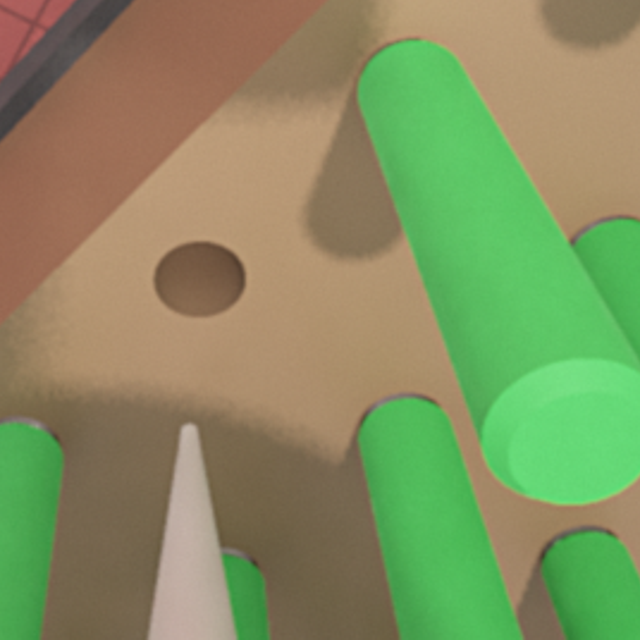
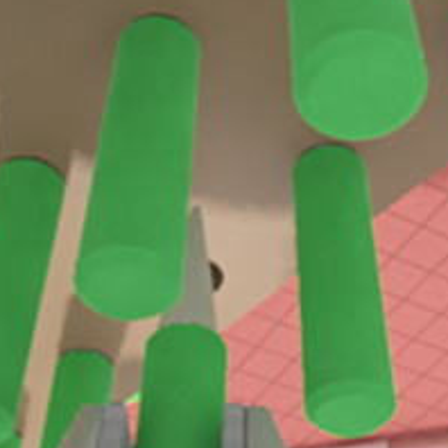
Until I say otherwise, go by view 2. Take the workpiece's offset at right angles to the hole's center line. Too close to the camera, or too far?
Too close.
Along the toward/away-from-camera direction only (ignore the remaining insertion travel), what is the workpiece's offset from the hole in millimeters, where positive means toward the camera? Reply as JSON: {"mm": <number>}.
{"mm": 15}
